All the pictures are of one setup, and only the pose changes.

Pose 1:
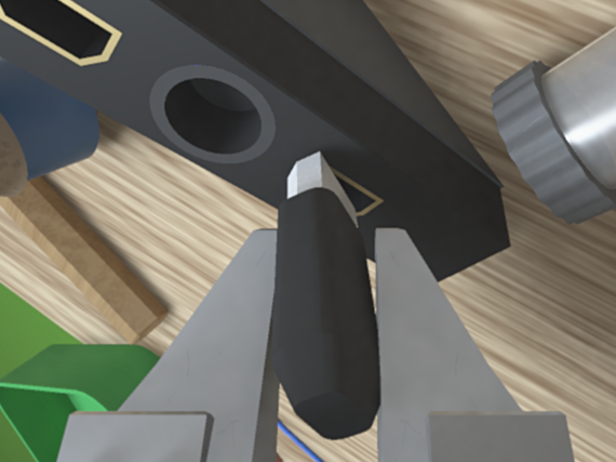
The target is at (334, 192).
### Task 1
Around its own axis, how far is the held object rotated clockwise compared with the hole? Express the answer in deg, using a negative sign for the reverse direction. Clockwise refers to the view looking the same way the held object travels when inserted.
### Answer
25
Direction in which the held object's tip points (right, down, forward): [-0.10, -0.62, 0.78]

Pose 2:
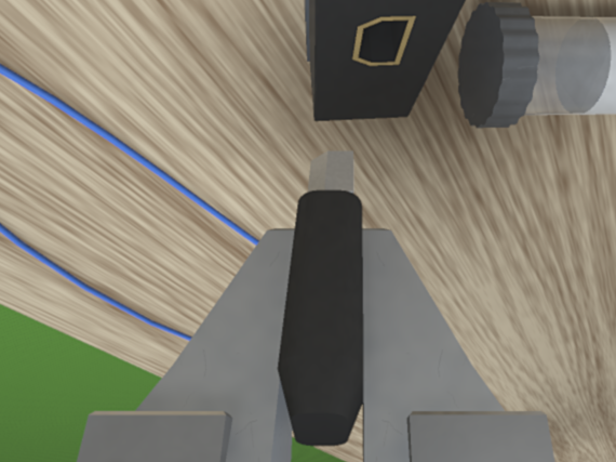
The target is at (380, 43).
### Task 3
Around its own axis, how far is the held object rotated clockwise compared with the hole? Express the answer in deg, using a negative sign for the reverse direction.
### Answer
-4
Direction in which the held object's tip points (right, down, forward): [0.00, -0.71, 0.71]

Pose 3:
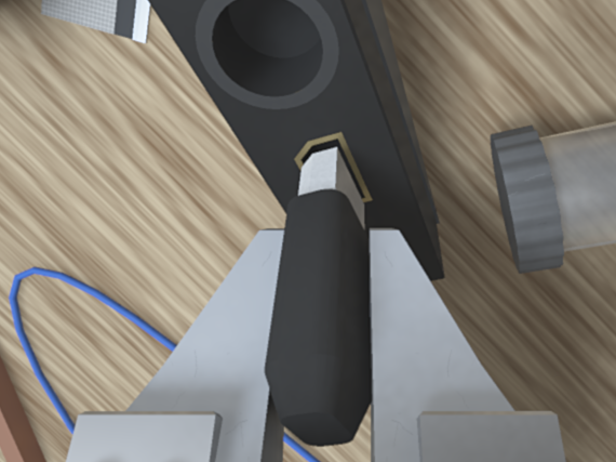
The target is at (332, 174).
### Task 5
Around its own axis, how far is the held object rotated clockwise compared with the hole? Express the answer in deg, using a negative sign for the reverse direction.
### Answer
0
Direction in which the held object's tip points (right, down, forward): [0.00, -0.71, 0.71]

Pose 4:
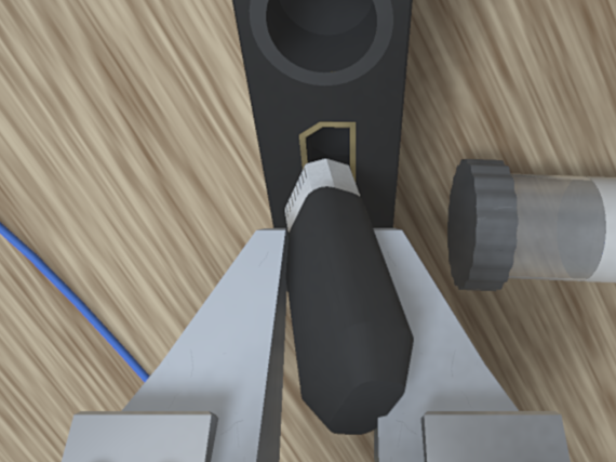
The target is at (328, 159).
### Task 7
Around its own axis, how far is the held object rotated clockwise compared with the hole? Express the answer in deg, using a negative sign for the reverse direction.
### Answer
27
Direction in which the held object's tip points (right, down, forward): [-0.21, -0.58, 0.78]

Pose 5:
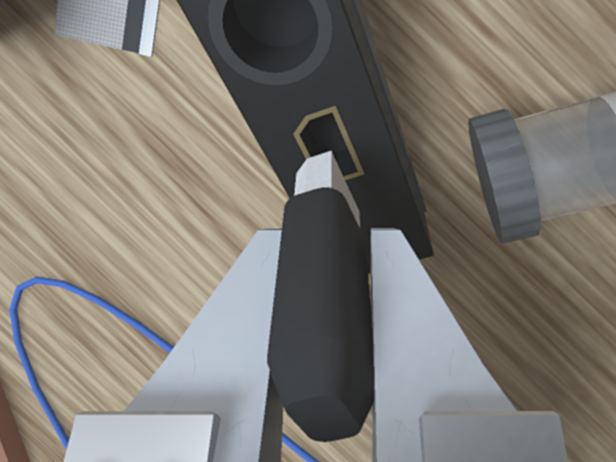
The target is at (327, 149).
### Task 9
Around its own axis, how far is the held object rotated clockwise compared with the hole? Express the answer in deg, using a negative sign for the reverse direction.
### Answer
0
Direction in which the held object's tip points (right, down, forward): [-0.04, -0.63, 0.77]

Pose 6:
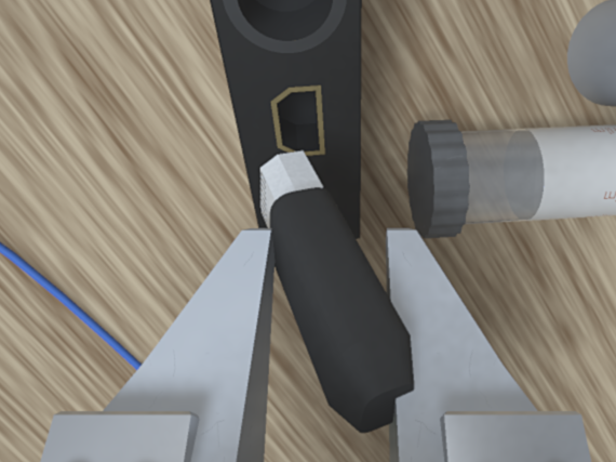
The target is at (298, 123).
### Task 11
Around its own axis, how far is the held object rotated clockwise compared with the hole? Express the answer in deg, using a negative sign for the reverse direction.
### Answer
8
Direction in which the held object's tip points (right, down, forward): [-0.40, -0.65, 0.65]

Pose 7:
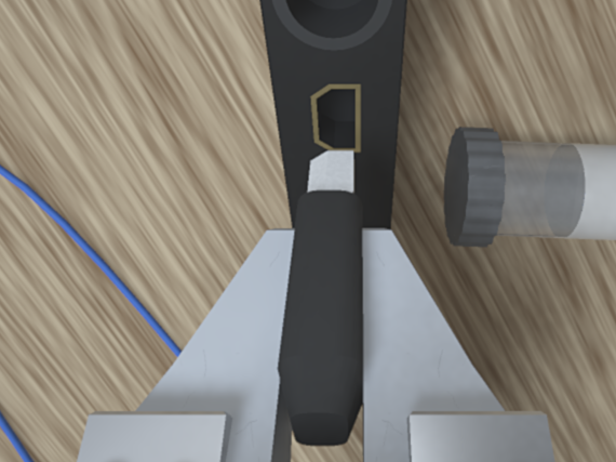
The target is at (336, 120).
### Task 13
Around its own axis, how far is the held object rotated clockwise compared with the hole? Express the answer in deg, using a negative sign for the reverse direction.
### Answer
0
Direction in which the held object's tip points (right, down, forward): [0.00, -0.71, 0.71]

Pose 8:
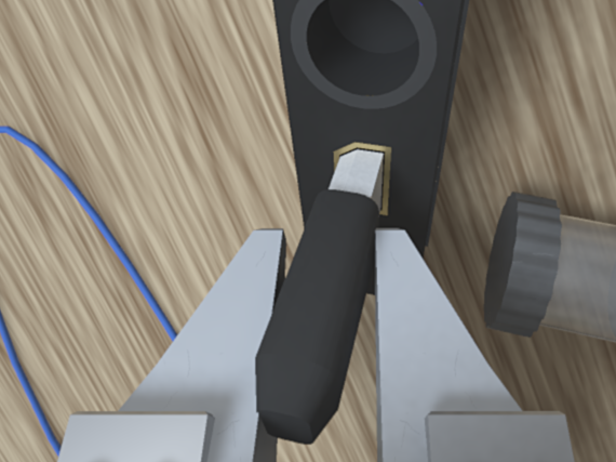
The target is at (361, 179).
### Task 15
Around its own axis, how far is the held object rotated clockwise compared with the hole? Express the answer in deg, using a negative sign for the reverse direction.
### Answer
0
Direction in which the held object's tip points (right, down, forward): [0.22, -0.72, 0.65]
